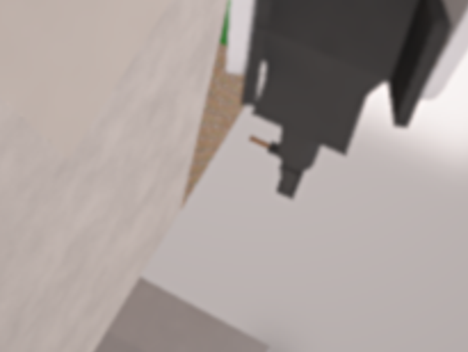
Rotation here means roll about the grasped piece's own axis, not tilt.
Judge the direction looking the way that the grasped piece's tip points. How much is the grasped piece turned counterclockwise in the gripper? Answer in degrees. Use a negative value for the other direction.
-18
